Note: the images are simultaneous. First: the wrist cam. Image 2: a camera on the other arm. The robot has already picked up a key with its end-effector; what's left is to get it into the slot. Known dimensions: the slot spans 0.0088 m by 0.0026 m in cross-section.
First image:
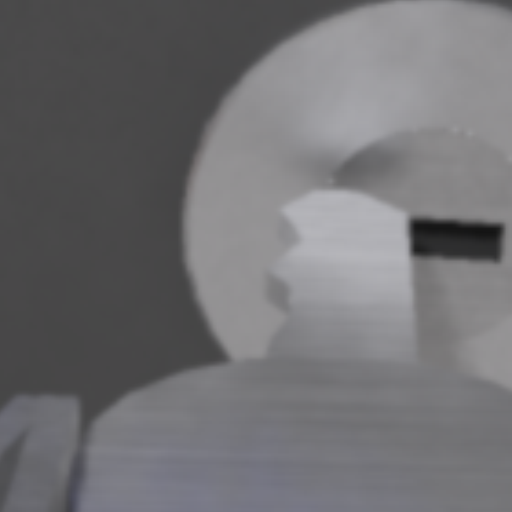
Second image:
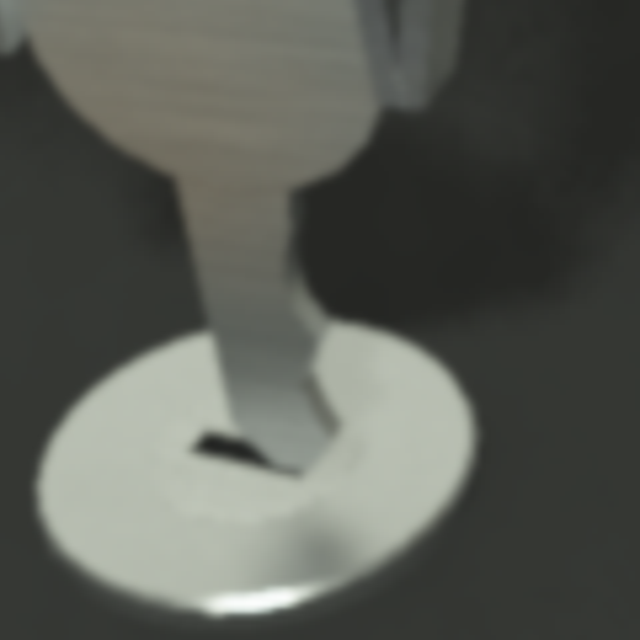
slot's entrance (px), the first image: [429, 237]
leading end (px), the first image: [335, 204]
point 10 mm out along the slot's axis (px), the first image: [432, 304]
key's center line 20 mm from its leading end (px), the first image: [337, 359]
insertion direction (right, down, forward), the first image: [0.07, -0.30, 0.95]
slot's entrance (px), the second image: [252, 454]
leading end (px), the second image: [299, 461]
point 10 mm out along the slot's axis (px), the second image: [227, 337]
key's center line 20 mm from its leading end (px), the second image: [246, 208]
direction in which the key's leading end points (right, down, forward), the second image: [0.22, 0.80, 0.55]
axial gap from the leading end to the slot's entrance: 3 mm
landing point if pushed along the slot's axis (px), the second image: [307, 499]
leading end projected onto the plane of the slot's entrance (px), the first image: [336, 185]
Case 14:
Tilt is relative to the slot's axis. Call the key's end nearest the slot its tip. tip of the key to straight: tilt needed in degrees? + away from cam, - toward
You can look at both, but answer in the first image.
+2°
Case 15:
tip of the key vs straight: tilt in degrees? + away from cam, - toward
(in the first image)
-2°
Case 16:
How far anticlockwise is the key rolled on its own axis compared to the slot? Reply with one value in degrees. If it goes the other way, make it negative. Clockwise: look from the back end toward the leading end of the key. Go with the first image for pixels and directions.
2
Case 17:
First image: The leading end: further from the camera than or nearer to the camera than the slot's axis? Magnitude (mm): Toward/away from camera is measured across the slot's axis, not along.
3 mm nearer
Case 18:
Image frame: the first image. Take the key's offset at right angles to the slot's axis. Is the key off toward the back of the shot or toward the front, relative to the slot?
Toward the front
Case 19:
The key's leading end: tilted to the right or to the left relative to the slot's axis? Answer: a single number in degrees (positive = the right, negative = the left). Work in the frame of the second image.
0
